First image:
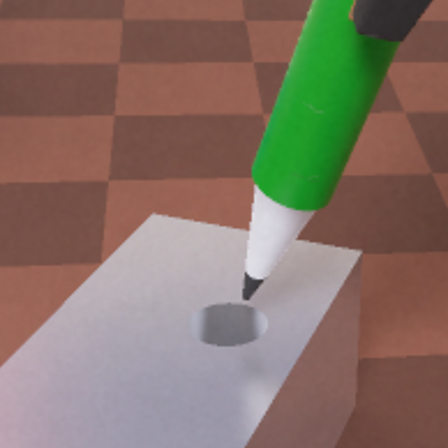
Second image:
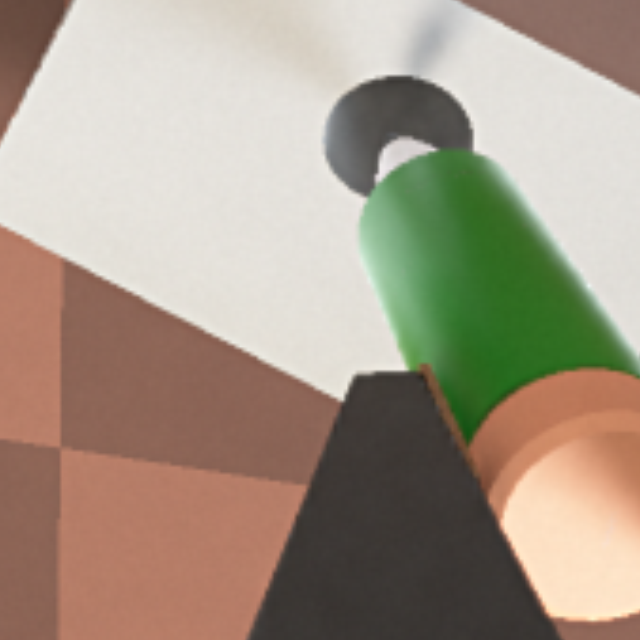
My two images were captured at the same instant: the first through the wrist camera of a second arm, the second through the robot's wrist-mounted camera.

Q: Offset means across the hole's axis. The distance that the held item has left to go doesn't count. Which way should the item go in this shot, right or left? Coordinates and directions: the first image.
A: It should go left.

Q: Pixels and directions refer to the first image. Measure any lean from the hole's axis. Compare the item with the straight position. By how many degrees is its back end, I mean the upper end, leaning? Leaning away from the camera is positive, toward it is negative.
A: -14°

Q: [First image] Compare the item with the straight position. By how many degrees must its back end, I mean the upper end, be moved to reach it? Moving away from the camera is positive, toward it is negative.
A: +14°

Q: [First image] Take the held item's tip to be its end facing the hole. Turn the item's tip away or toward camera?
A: toward

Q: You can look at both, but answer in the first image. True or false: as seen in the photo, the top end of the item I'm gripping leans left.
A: False
